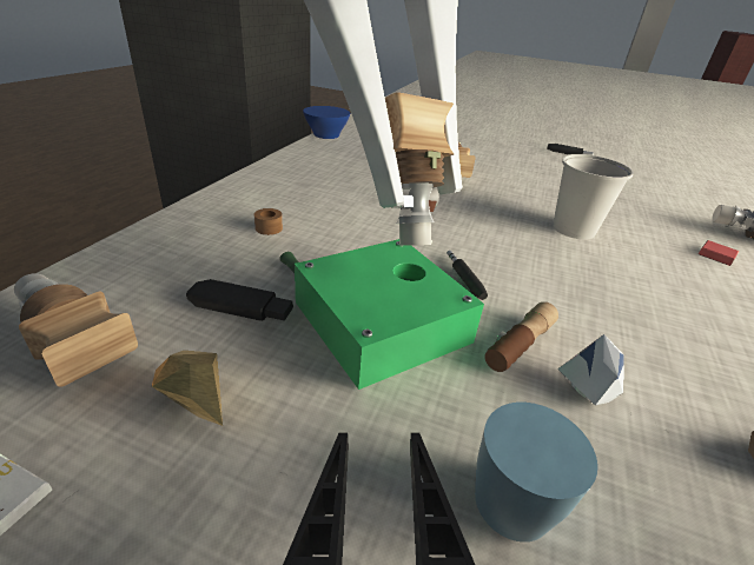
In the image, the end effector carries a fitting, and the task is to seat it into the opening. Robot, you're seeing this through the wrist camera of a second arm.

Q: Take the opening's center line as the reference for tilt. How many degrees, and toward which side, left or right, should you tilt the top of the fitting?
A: 9 degrees, right
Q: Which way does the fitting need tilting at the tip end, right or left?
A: Left
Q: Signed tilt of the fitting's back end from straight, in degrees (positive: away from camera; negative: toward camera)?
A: +29°
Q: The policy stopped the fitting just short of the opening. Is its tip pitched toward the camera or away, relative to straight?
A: Its tip is pitched toward the camera.
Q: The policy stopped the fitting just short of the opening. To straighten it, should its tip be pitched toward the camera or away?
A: Its tip should be pitched away from the camera.
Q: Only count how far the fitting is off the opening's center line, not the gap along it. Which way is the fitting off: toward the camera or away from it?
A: Toward the camera, 14 mm.
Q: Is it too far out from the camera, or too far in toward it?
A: Too far in toward the camera, 14 mm.
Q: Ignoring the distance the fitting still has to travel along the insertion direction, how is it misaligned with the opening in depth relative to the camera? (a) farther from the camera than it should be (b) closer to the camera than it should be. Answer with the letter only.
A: b
